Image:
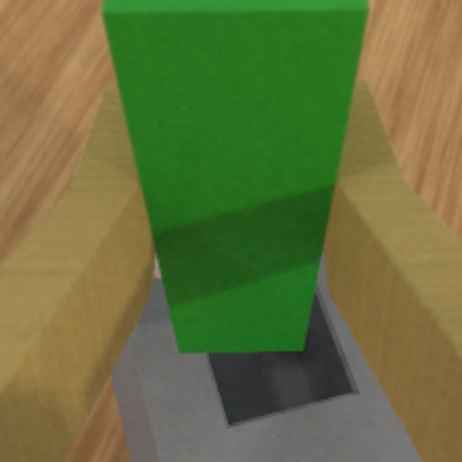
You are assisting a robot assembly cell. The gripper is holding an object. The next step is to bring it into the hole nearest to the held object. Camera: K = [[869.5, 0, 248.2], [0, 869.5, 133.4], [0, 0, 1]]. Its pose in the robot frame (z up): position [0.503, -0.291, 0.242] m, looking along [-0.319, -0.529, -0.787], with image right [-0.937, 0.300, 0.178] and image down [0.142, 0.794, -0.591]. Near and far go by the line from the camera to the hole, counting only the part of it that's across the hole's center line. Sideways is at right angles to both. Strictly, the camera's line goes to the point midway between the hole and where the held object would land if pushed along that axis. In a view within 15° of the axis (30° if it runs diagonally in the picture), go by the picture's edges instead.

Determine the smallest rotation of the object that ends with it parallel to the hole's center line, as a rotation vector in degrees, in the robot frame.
[3, -12, 0]

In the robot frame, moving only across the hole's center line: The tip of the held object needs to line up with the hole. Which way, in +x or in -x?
-x

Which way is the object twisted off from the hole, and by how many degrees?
Clockwise, 16°

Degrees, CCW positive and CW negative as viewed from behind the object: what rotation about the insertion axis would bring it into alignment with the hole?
16°

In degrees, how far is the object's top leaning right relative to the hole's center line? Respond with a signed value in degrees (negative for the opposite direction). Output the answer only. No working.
-7

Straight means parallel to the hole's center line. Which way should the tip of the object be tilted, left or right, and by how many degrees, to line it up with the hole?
Left, 7 degrees

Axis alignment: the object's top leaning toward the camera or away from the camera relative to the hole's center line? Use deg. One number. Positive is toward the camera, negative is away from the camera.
10

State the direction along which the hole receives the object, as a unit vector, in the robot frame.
[0.00, 0.00, -1.00]
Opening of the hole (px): [272, 343]
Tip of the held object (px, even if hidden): [240, 294]
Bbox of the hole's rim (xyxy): [192, 273, 354, 423]
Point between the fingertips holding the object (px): [237, 138]
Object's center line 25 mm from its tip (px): [239, 253]
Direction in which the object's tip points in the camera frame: [0.00, 0.51, 0.86]
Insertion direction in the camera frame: [-0.18, 0.59, 0.79]
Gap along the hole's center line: 13.0 mm
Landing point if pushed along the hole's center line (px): [231, 318]
